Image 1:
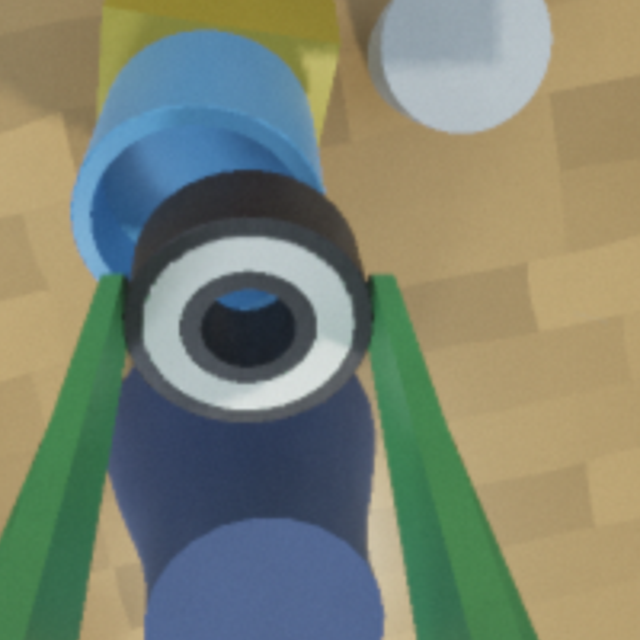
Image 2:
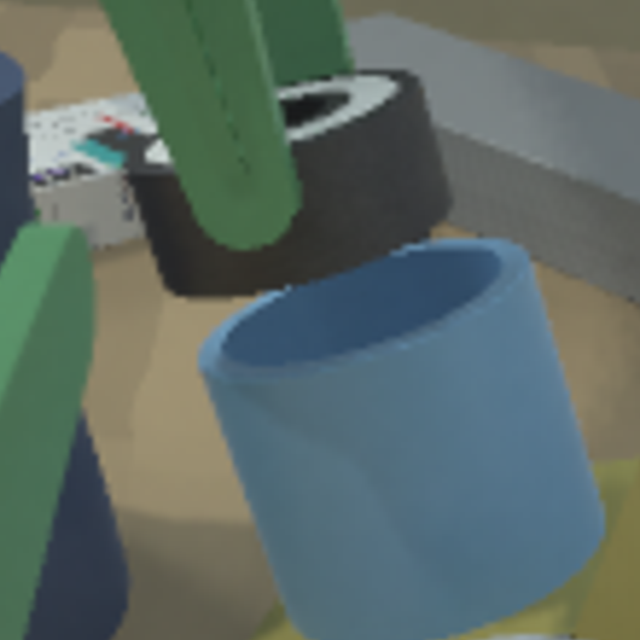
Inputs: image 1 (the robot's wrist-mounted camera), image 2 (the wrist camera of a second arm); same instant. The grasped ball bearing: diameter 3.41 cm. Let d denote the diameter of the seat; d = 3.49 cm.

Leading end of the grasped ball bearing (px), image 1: [246, 274]
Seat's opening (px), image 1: [199, 227]
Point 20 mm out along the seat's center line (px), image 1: [192, 299]
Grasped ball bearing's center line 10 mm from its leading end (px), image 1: [247, 311]
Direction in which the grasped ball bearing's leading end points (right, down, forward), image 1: [-0.02, -0.55, 0.83]
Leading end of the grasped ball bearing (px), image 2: [307, 238]
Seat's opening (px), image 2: [362, 302]
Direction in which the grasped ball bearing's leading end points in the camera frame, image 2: [0.25, 0.92, 0.32]
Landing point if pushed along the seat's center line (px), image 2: [337, 328]
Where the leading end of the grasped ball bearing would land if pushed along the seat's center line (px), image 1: [246, 235]

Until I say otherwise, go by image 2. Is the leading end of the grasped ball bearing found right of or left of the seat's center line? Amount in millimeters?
3.7 mm left

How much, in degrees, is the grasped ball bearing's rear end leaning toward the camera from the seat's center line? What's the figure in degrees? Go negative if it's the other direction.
2

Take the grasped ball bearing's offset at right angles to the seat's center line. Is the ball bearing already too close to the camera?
Yes

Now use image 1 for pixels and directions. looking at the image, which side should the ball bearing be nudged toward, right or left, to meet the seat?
left

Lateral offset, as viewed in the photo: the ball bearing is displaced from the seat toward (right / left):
Right
